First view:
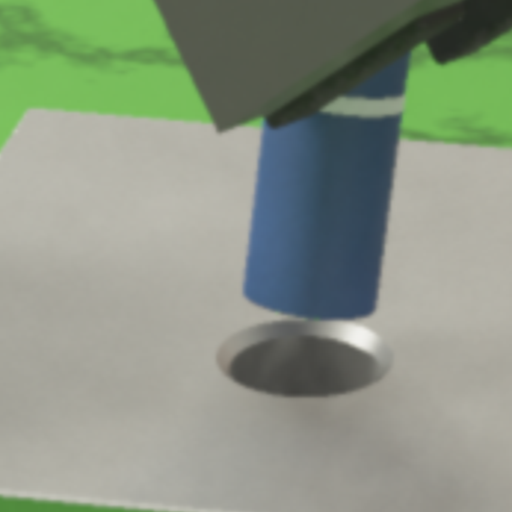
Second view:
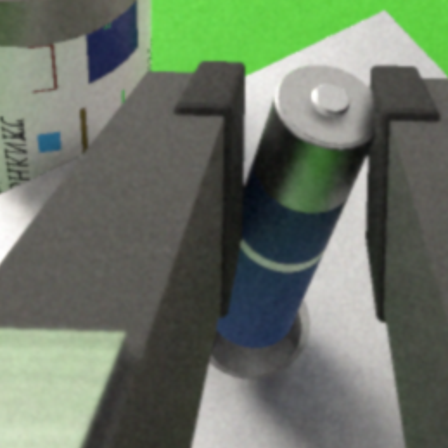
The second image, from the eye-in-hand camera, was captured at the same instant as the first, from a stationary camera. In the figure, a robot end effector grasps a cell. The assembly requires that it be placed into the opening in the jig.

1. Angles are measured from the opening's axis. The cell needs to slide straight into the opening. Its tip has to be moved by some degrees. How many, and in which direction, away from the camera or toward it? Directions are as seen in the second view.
2 degrees, away from the camera.

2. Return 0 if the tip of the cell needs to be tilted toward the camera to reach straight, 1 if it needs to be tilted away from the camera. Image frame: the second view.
1

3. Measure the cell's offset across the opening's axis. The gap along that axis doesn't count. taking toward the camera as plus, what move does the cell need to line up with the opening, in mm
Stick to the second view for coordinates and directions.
-0.8 mm

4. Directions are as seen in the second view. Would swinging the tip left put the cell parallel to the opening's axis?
no

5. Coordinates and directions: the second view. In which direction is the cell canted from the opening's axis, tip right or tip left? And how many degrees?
left, 13°
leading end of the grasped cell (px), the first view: [309, 304]
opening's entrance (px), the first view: [304, 357]
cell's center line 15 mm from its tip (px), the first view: [326, 164]
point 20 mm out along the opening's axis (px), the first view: [304, 184]
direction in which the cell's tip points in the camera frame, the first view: [-0.14, 0.92, 0.37]
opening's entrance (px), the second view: [252, 323]
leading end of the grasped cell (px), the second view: [250, 307]
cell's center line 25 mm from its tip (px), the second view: [285, 216]
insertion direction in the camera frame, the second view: [-0.01, 0.72, 0.70]
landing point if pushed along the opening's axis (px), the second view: [251, 327]
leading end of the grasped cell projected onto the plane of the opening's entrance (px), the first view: [309, 360]

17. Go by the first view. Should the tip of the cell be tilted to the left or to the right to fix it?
The tip should be tilted to the right.

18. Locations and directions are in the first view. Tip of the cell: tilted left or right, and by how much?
Left by 7°
